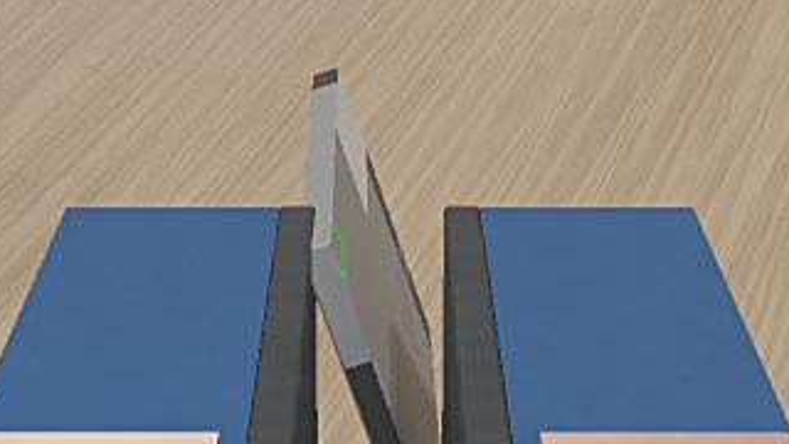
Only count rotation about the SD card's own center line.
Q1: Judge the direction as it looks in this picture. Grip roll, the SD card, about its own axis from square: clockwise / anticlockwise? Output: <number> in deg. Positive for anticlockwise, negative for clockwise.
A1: 18
